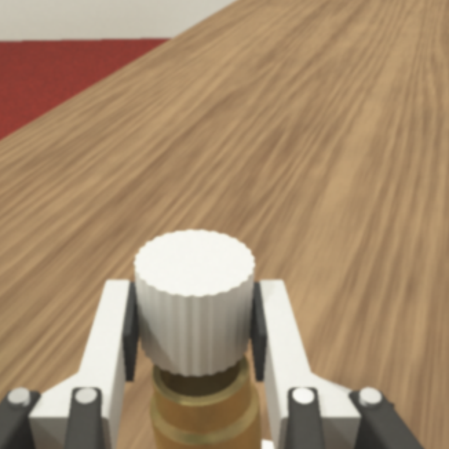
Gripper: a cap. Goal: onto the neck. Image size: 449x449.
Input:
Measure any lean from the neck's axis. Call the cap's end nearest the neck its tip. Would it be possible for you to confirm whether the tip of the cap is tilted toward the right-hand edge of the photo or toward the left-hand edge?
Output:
It is tilted toward the left-hand edge.
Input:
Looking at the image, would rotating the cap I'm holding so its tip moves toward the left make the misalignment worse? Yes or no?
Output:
Yes
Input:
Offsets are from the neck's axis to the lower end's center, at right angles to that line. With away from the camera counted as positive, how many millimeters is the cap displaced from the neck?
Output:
11 mm
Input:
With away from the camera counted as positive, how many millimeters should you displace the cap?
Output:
-11 mm
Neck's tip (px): (199, 367)
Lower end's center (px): (194, 337)
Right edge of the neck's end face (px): (247, 361)
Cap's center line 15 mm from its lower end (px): (194, 298)
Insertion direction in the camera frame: [0.10, 0.84, 0.53]
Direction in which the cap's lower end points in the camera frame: [0.00, 0.84, 0.54]
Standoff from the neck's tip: 3 mm
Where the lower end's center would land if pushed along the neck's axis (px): (195, 344)
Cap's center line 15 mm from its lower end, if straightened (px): (189, 298)
